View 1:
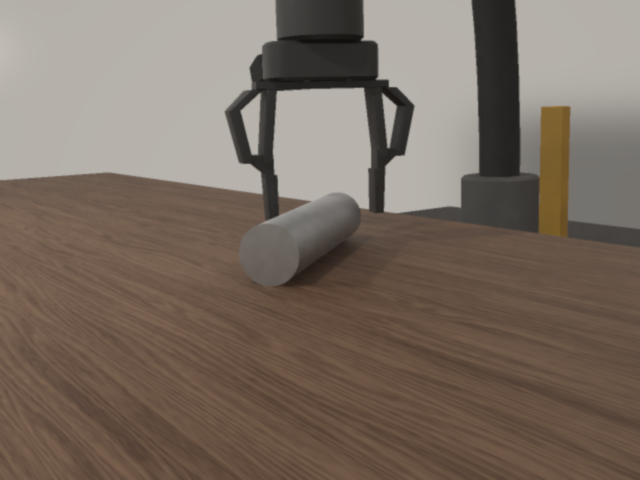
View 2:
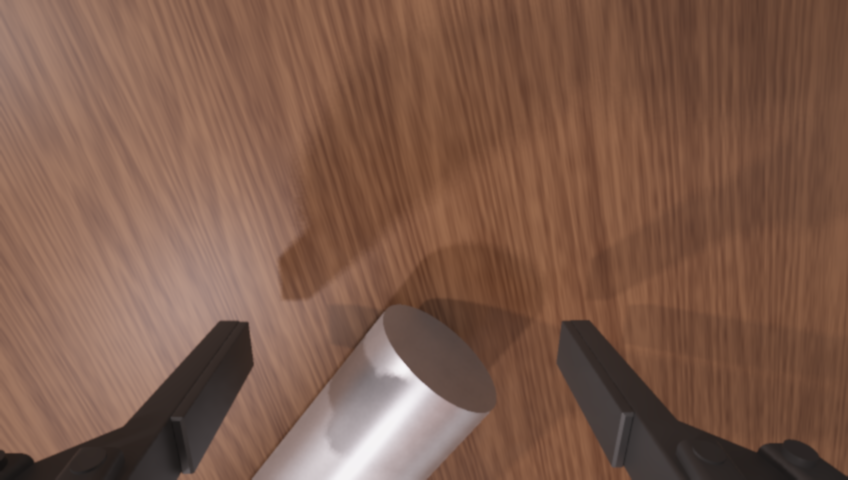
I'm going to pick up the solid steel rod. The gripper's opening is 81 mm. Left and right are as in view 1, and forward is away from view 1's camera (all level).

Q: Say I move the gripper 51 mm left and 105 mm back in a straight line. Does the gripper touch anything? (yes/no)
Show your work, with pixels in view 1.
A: Path of the gripper's tip: (325, 216) to (249, 240)
Height above the table: 19 mm to 19 mm
After 22 mm, a finger hits the solid steel rod at (361, 215).
Answer: yes
